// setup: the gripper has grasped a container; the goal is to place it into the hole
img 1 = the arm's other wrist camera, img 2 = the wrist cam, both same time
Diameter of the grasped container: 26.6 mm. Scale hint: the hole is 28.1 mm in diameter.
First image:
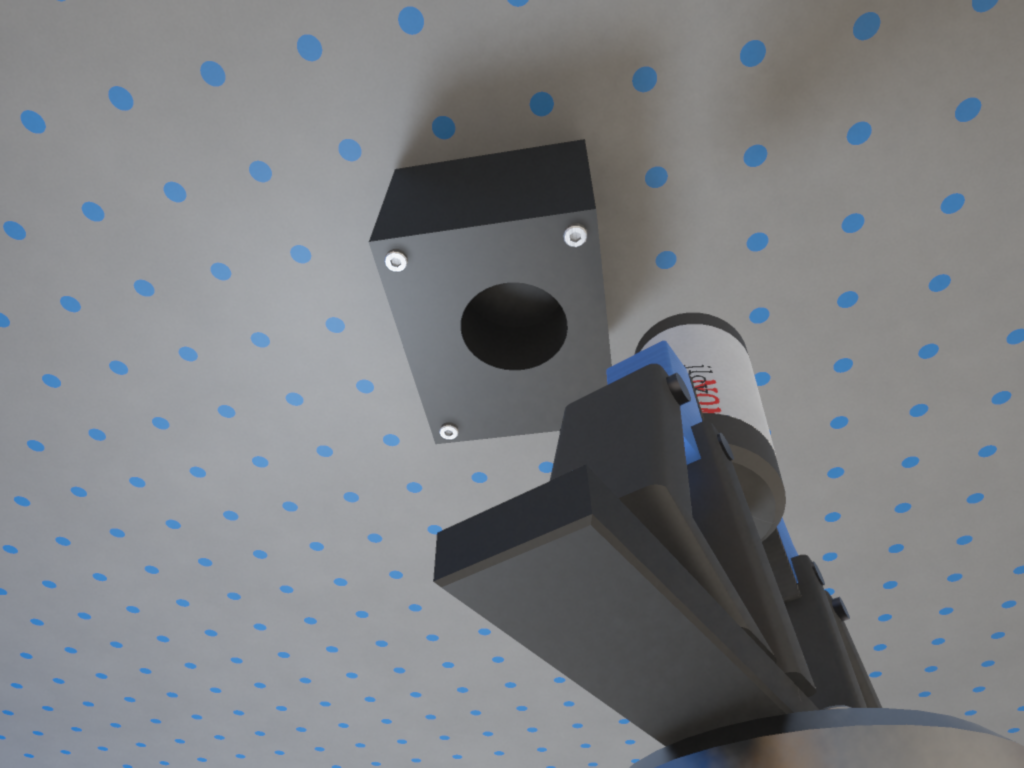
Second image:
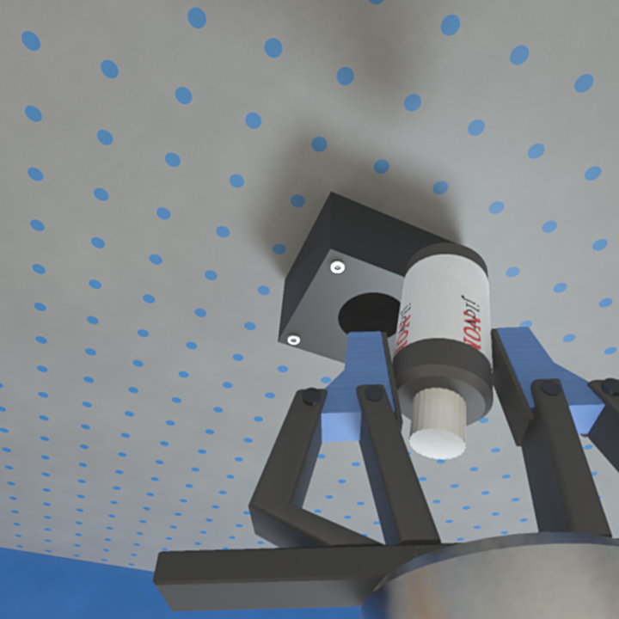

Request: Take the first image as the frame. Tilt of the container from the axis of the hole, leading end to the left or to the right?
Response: Right
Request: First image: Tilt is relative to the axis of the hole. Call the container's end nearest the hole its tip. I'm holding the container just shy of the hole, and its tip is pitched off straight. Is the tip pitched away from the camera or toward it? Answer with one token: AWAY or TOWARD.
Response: AWAY
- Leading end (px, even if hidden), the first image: (689, 358)
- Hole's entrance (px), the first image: (514, 328)
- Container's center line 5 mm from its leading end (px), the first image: (690, 369)
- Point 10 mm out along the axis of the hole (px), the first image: (513, 351)
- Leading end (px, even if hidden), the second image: (445, 271)
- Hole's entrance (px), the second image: (371, 318)
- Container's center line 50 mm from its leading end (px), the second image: (439, 388)
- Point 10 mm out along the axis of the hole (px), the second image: (373, 335)
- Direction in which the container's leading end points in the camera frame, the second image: [0.23, -0.68, 0.70]
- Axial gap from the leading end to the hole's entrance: 15.6 mm
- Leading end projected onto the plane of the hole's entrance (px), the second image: (438, 244)
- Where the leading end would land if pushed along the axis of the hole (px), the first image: (678, 321)
